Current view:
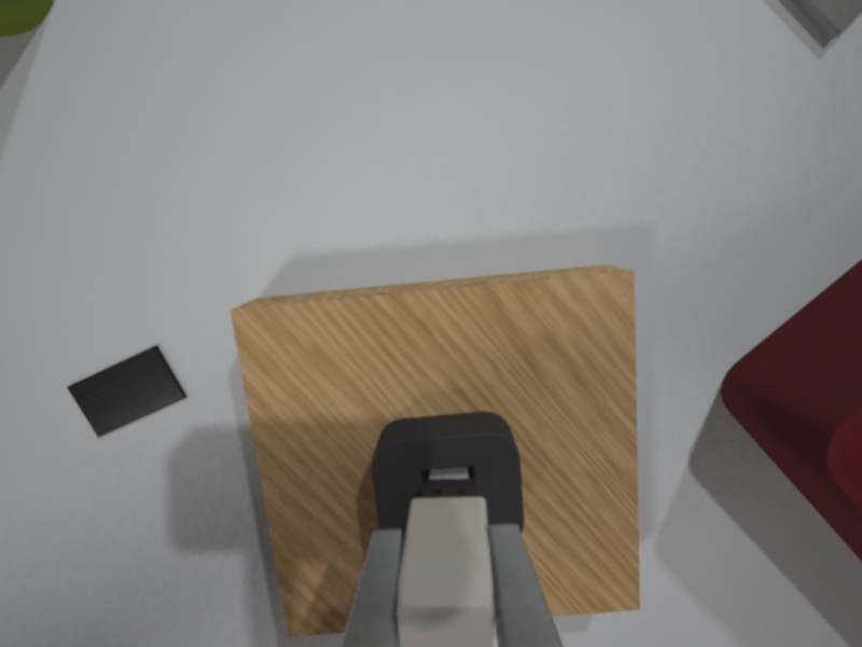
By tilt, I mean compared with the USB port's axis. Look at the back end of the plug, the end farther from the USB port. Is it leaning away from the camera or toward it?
Away

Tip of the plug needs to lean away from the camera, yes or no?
Yes

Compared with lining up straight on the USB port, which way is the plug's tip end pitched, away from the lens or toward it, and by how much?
Toward the lens, 3°

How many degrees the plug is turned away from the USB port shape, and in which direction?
2° clockwise

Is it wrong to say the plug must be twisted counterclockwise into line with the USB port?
No

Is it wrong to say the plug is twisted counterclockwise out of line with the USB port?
Yes

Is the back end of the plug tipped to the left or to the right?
left

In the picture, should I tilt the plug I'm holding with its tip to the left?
Yes
